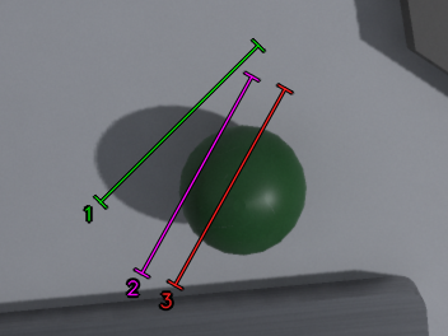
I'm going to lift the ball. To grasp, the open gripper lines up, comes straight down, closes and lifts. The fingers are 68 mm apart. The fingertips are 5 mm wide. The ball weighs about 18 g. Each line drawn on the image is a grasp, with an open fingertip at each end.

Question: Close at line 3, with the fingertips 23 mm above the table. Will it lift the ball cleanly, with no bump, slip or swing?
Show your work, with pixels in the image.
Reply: Open fingertips: [175, 285] and [285, 88]
Way in: clear.
The fingers overlap it by 16 mm from their tips.
Width at the pads: 36 mm
Once gripped, the pads press on it about 10° from head-on.
Weight: about 18 g
Center of mass: [243, 188], 4 mm horizontally from the middle of where it's gripped
The pads can hold that.
Answer: Yes.
